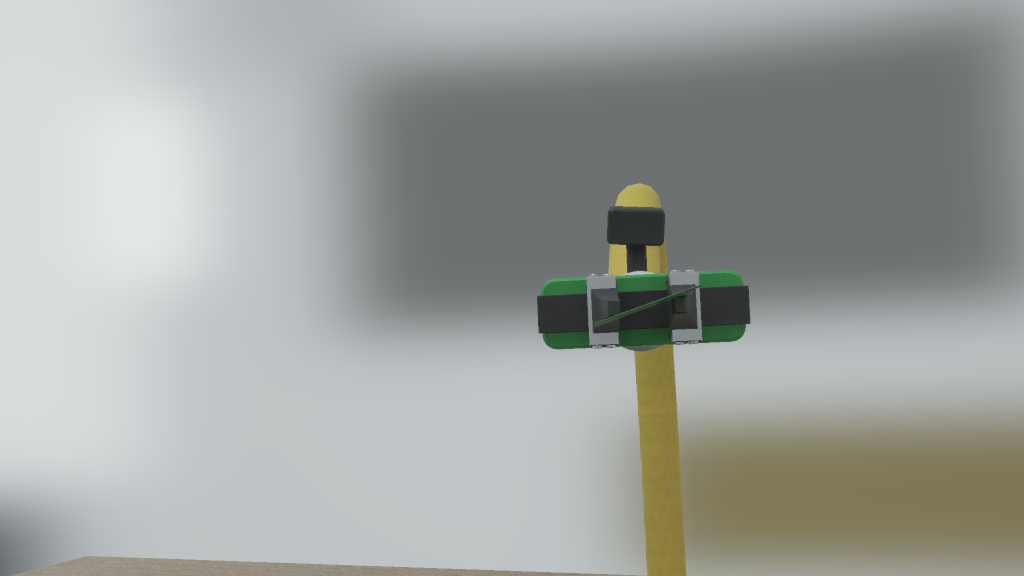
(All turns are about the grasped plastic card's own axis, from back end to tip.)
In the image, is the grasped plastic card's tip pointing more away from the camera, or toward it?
toward

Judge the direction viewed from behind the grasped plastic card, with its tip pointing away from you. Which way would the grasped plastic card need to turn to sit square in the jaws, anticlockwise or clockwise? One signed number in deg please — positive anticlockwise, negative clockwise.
17
